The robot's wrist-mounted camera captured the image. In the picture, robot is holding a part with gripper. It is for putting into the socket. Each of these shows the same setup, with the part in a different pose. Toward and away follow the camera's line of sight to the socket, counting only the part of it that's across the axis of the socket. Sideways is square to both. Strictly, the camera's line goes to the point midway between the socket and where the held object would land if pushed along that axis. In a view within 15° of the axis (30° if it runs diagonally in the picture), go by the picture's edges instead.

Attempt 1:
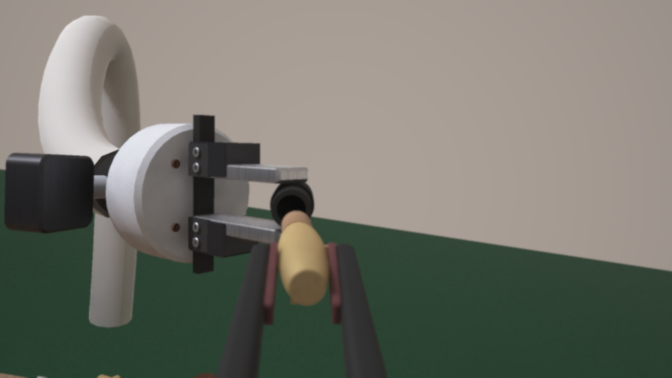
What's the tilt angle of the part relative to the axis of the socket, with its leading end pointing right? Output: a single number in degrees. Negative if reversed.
-3

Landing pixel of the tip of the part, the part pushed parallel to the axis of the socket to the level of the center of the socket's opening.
(297, 215)

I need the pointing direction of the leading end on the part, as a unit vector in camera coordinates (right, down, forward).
[-0.11, -0.14, 0.98]

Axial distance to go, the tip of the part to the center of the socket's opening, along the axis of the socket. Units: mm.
Can't tell exactly when looking along the axis: roughly 12 to 38 mm. A side view would help.

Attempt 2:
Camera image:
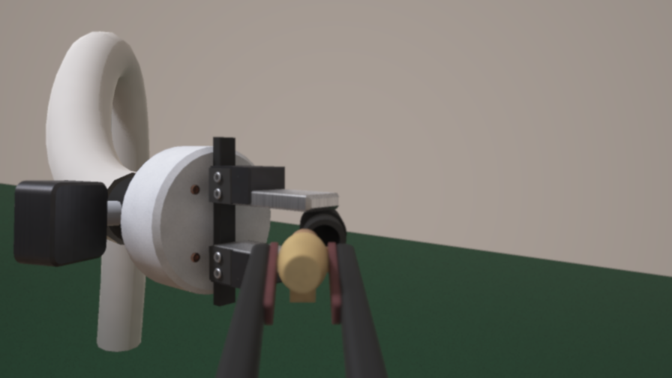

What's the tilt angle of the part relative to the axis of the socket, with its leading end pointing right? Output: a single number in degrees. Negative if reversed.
0

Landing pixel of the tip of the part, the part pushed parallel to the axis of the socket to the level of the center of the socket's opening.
(304, 239)

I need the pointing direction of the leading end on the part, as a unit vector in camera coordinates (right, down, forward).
[-0.05, 0.00, 1.00]

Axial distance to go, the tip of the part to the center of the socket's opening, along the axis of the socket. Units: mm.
Can't tell exactly when looking along the axis: roughly 0 to 18 mm. A side view would help.

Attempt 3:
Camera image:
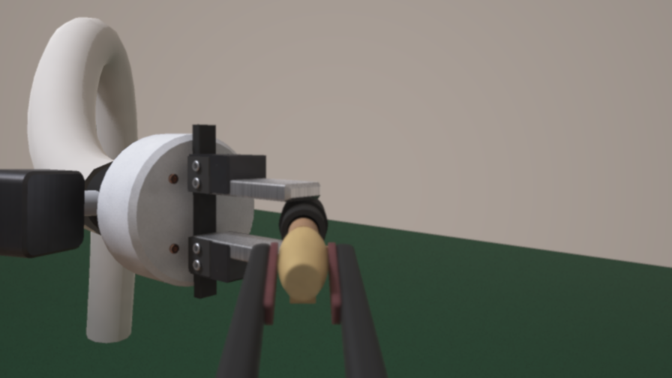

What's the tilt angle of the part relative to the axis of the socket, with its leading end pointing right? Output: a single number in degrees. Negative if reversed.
0

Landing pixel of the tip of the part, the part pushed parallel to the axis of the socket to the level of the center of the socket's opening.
(303, 231)

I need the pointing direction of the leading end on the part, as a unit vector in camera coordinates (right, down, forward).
[-0.06, -0.08, 0.99]

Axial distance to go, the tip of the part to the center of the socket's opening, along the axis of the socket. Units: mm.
Can't tell exactly when looking along the axis: roughly 0 to 10 mm. A side view would help.

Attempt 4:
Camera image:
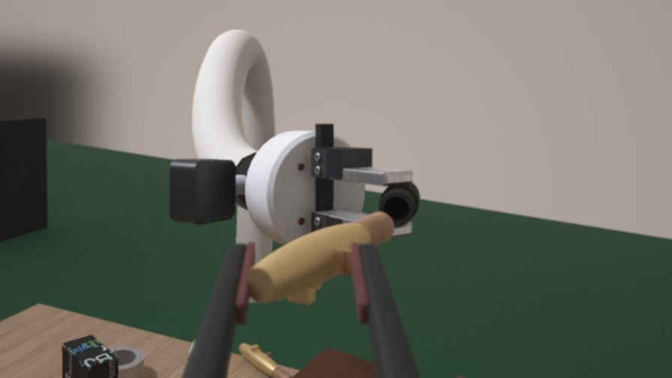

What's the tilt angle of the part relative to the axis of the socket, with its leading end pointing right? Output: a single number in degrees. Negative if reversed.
18

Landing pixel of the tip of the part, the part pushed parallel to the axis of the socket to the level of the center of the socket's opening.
(394, 201)

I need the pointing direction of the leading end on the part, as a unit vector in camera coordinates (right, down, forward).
[0.48, -0.14, 0.87]

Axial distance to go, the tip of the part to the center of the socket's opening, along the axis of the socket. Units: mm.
Can't tell exactly when looking along the axis: roughly 51 to 80 mm. A side view would help.

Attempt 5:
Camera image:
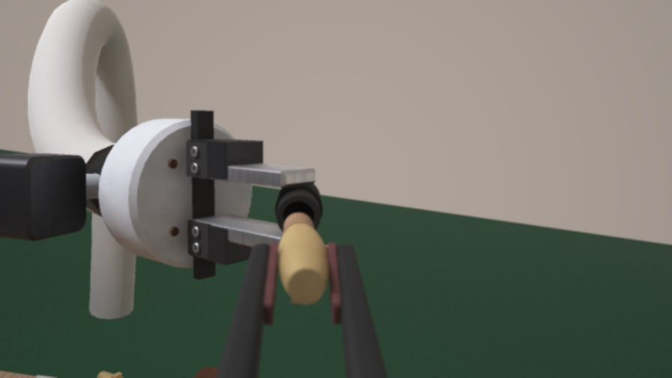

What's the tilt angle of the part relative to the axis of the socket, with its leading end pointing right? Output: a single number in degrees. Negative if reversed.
-2

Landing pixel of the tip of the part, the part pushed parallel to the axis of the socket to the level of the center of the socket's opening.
(298, 221)

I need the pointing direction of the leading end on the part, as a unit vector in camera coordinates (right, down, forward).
[-0.09, -0.13, 0.99]

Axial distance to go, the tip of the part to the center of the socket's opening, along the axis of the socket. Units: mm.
Can't tell exactly when looking along the axis: roughly 0 to 18 mm. A side view would help.

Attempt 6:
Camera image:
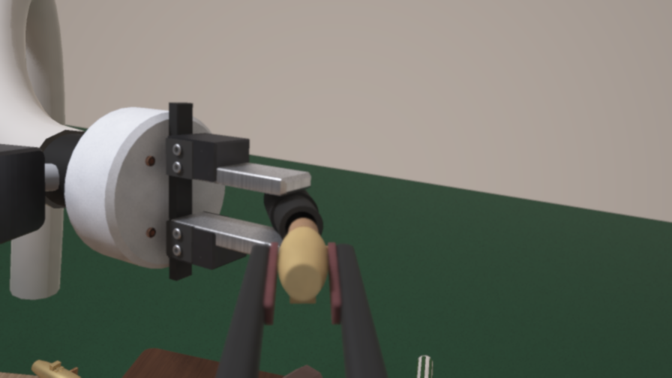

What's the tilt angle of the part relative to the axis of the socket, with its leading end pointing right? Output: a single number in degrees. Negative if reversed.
5

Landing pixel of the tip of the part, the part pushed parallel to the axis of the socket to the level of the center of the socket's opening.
(301, 228)

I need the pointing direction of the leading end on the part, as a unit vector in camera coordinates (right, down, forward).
[-0.06, -0.08, 0.99]

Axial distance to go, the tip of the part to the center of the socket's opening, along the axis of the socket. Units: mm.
5.4 mm

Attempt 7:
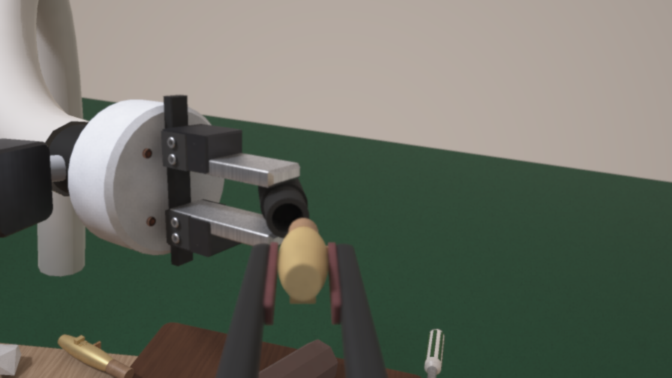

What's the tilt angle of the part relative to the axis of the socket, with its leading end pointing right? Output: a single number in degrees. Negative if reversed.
3

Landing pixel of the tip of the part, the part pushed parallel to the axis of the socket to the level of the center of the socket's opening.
(299, 220)

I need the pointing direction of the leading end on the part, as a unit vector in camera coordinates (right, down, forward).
[-0.06, -0.08, 0.99]

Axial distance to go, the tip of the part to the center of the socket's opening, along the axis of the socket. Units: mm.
14.5 mm

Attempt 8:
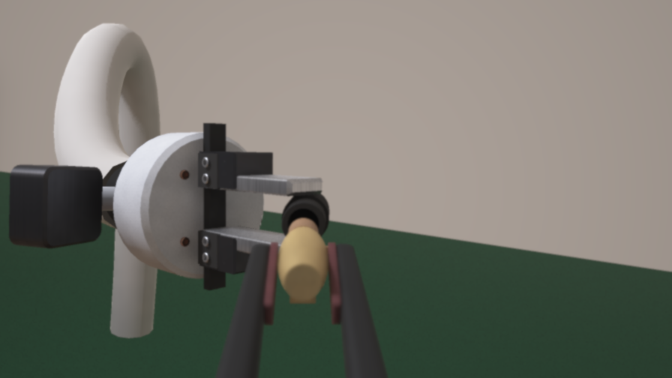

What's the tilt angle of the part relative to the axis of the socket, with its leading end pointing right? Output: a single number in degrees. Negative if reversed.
-3

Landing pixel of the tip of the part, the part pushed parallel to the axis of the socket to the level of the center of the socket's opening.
(304, 228)

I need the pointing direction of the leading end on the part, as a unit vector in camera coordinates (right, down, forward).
[-0.06, -0.08, 0.99]

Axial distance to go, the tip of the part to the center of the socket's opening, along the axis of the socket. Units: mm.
Can't tell exactly when looking along the axis: roughly 0 to 19 mm. A side view would help.
